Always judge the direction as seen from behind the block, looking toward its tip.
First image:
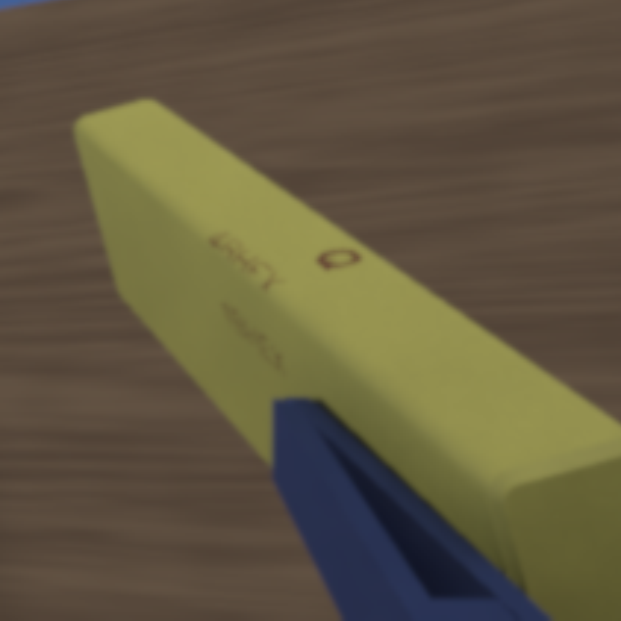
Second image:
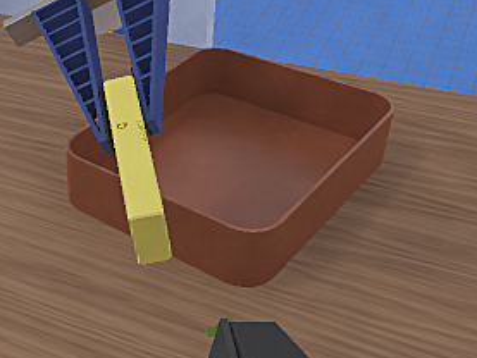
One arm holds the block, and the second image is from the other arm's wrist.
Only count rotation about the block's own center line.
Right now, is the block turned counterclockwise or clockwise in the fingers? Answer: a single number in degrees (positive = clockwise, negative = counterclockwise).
-16
